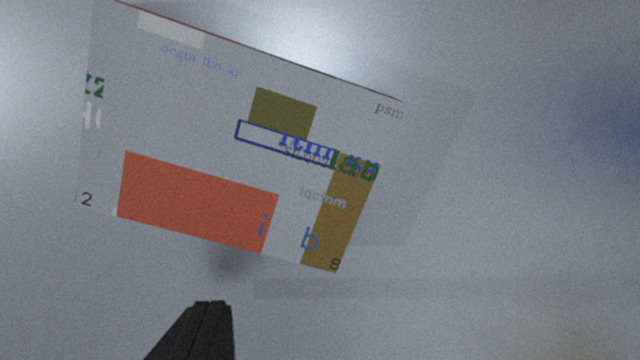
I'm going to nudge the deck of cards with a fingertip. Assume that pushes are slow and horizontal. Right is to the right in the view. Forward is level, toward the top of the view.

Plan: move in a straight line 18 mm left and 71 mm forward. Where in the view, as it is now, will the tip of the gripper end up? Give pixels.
(121, 123)

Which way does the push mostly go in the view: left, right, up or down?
up

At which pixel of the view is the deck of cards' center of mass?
(240, 148)

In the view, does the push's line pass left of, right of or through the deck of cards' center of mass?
Left of it

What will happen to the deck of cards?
It slides, and turns clockwise by about 35° (seen from above).
